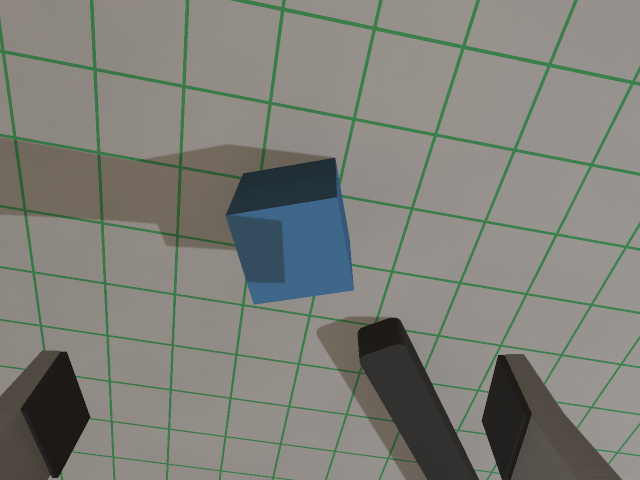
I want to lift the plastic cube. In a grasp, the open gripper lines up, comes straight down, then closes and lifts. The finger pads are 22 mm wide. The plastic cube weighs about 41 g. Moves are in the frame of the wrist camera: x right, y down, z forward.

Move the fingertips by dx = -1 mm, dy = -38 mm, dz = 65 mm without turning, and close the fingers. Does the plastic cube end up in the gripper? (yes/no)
yes

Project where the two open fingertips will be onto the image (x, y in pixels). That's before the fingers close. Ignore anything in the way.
(163, 233) and (423, 234)

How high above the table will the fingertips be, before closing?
13 mm
